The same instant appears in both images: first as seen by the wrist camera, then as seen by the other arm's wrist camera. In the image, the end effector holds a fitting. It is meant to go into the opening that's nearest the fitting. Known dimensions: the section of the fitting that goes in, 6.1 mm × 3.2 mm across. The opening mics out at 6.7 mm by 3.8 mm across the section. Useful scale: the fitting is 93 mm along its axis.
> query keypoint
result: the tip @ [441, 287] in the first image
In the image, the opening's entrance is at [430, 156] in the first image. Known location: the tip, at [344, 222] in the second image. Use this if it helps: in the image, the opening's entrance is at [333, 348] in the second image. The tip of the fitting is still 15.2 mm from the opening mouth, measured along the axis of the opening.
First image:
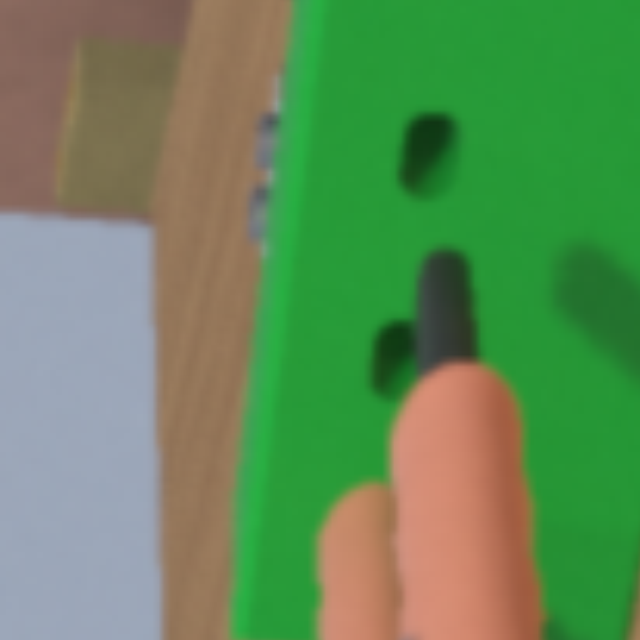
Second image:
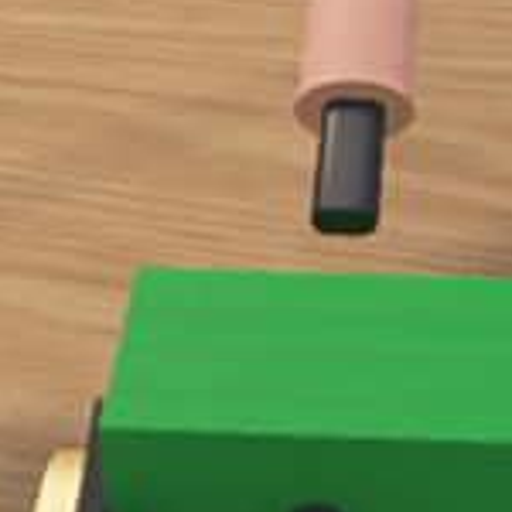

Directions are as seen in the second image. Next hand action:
It's lined up and straight, so push it straight in.
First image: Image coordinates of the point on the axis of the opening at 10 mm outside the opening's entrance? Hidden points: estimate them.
[437, 241]
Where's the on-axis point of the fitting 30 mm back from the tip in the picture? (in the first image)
[470, 608]
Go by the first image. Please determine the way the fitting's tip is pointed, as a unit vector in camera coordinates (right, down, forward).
[0.00, -0.54, 0.84]
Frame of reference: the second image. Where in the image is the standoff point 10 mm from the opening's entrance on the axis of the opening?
[341, 263]
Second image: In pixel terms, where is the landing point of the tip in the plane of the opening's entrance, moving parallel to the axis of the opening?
[332, 349]
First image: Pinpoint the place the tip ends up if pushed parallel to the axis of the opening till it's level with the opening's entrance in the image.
[431, 155]
